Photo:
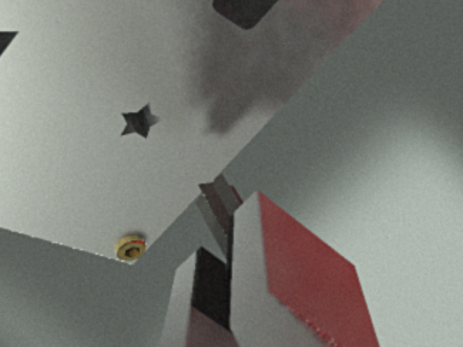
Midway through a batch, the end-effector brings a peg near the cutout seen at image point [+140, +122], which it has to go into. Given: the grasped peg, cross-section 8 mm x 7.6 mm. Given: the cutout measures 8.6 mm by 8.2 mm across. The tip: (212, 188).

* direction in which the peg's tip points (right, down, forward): [-0.43, -0.68, 0.59]
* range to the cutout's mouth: 14.0 cm
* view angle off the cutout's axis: 43°
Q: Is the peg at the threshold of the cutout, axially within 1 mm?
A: no
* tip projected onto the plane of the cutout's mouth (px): (193, 152)
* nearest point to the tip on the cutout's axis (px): (158, 160)
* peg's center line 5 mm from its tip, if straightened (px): (221, 207)
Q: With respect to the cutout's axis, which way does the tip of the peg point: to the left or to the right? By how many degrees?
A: left, 2°
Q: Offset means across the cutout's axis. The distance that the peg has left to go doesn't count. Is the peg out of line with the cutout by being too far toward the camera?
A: No
